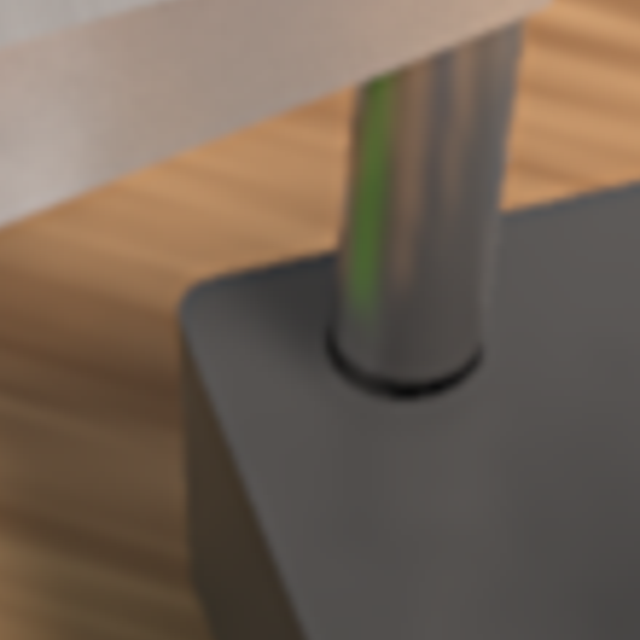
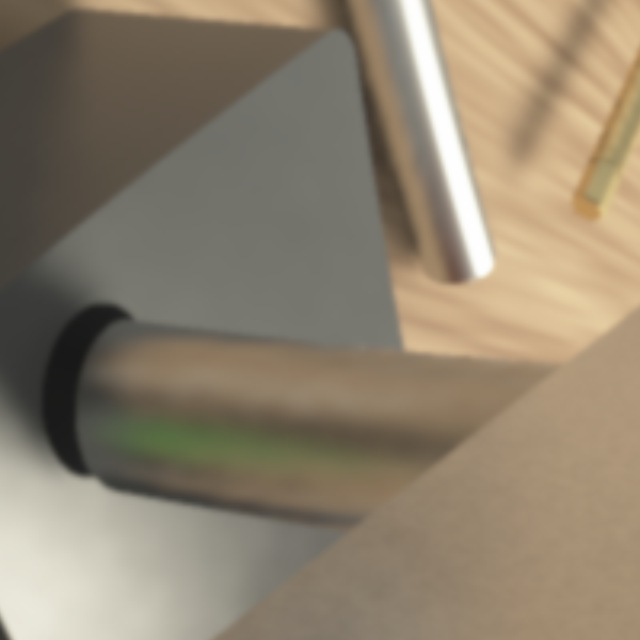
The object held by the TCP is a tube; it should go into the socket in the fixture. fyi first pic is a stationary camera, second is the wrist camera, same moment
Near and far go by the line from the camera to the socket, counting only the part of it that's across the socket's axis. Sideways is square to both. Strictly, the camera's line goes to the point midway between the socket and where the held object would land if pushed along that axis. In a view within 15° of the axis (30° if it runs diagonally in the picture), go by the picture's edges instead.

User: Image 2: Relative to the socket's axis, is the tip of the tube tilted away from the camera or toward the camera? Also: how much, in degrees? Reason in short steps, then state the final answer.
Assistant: If it were straight, the tube would be seen about 52° from end-on
It's seen about 55° from end-on
Its rear end leans 55 - 52 = 3° away from the camera, so its tip points toward the camera
Answer: Toward, 3 degrees
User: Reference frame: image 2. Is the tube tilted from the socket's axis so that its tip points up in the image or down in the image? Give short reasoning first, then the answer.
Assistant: Tip at [126, 406]
20 mm back along its center line: [378, 441]
If it were straight, that would be at [368, 462]
The difference has a component of 23.0 px up in the image
At about 15.61 px/mm, that's 23.0 / 15.61 = 1.5 mm
Its rear end leans asin(1.5 / 20) = 4° that way, so its tip points down in the image
Answer: Down
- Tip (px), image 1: [406, 326]
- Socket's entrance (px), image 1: [404, 342]
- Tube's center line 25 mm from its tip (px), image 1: [436, 77]
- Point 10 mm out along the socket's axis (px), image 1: [406, 251]
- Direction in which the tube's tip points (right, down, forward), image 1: [-0.07, 0.63, 0.77]
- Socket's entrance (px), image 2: [98, 390]
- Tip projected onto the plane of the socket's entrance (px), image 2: [100, 399]
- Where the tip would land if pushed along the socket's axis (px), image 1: [406, 348]
